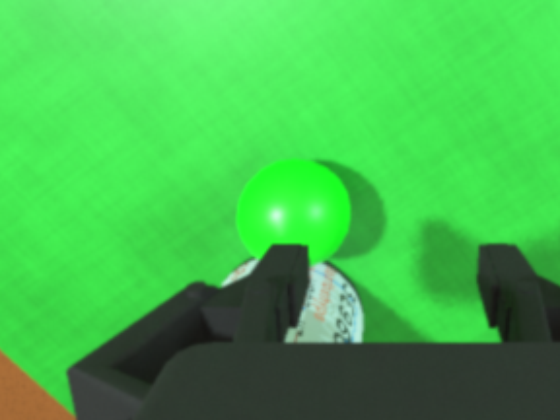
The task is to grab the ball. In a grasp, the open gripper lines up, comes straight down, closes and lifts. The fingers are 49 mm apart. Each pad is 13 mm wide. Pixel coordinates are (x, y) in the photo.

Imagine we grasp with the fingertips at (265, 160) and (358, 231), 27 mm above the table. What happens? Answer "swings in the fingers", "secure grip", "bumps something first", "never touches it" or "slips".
secure grip
